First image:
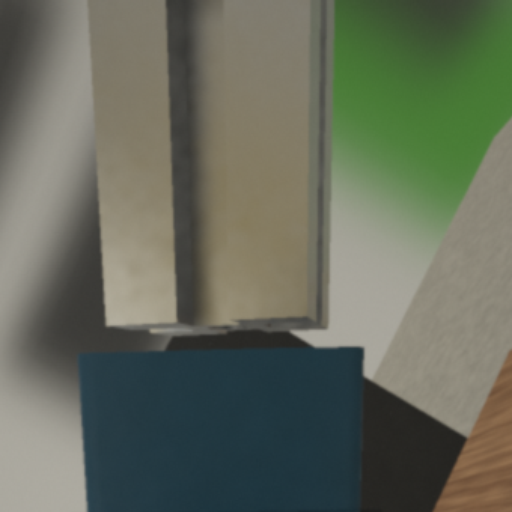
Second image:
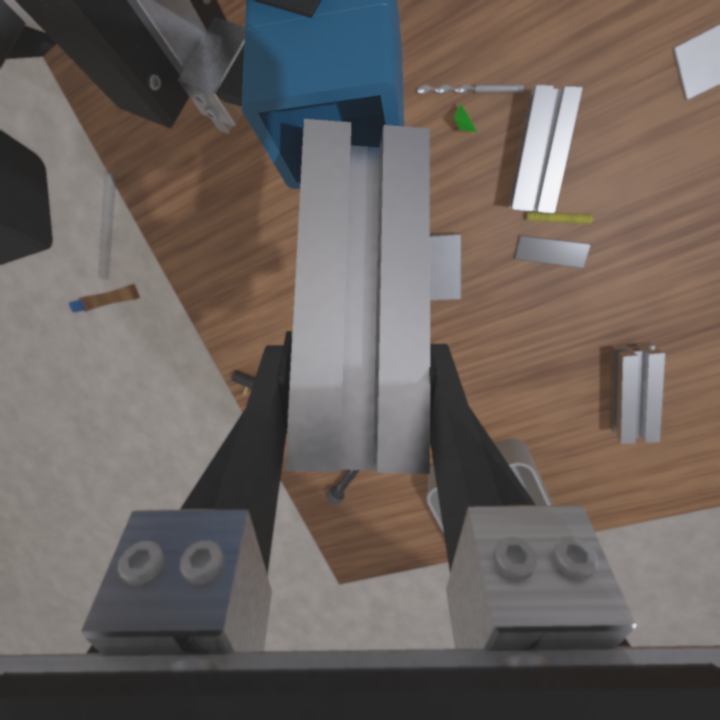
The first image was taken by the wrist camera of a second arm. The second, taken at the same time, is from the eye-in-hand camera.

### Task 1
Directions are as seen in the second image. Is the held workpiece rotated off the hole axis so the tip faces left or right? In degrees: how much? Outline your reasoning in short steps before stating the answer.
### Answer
Tip at [362, 162]
50 mm back along its center line: [357, 342]
If it were straight, that would be at [364, 342]
The difference has a component of 7.1 px left
At about 3.97 px/mm, that's 7.1 / 3.97 = 1.8 mm
Its tail end leans asin(1.8 / 50) = 2° that way, so its tip points right
So: Right, 2 deg
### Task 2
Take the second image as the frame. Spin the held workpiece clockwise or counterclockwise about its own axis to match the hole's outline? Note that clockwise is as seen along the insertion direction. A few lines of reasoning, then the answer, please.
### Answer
Across its tip, its midline runs from [306, 158] to [416, 166]
Matched to the hole, that would run from [309, 166] to [418, 157]
So it's rolled about 15° clockwise
So: Counterclockwise
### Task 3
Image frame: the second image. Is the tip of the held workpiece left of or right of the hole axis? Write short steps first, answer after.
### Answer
Tip at [362, 162], hole at [332, 144]
Gap along the axis ≈ 5.4 mm
Pushed straight in, it lands at [362, 144]
Its miss has a component of 29.6 px right
Scale that way ≈ 3.66 px/mm
Offset = 29.6 / 3.66 = 8.1 mm
So: Right
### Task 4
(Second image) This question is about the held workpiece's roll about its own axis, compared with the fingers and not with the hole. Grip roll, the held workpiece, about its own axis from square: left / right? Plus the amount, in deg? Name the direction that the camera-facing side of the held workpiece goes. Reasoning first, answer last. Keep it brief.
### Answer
Across its tip, its midline runs from [306, 158] to [416, 166]
Square in the fingers, that would run from [307, 160] to [417, 163]
So it's rolled about 4° right
So: Right, 4 deg
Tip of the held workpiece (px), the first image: [227, 327]
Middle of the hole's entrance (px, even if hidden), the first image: [220, 358]
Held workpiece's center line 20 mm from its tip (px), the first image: [225, 194]
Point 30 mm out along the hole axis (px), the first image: [216, 145]
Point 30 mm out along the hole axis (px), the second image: [332, 247]
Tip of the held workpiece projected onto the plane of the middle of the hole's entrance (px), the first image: [228, 361]
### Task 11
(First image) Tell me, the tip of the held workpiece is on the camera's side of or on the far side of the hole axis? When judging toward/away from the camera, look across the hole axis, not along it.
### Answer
Far side
